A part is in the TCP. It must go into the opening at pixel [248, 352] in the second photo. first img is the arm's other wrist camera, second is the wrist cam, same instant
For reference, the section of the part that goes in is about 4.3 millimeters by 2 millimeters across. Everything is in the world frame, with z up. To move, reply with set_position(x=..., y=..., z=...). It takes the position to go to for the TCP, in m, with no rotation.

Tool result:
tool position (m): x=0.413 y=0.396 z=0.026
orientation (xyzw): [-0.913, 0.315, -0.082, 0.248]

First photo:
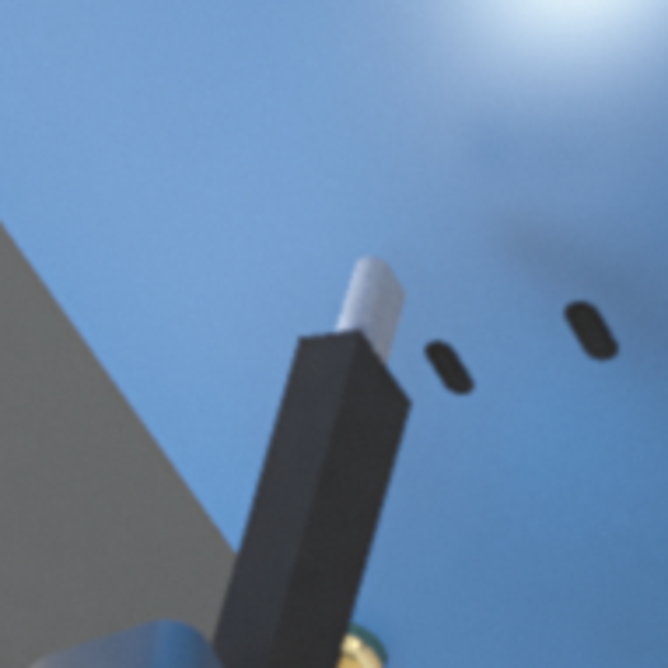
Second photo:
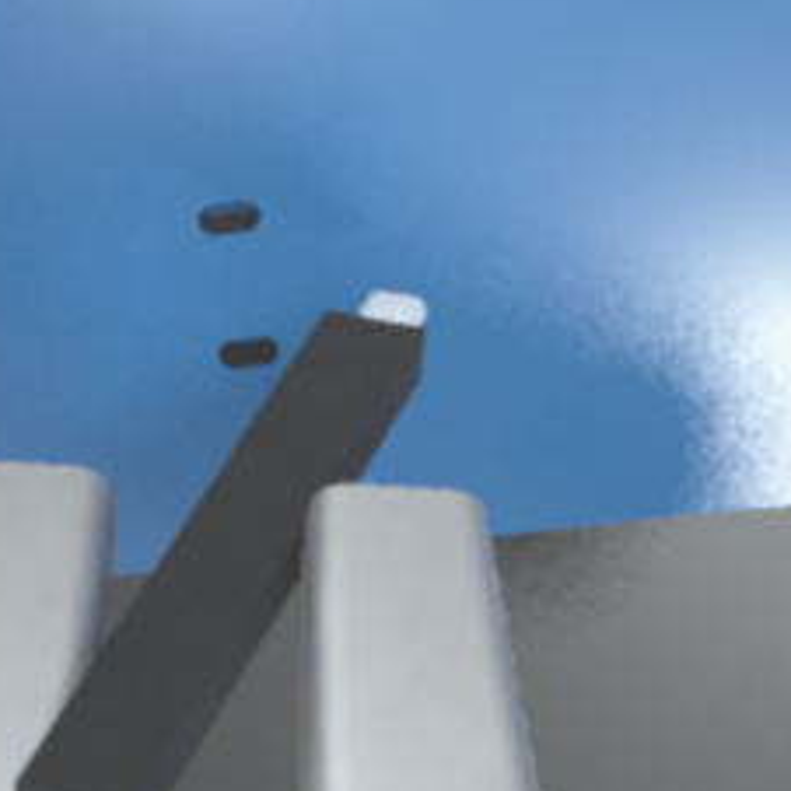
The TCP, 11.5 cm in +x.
set_position(x=0.528, y=0.396, z=0.026)
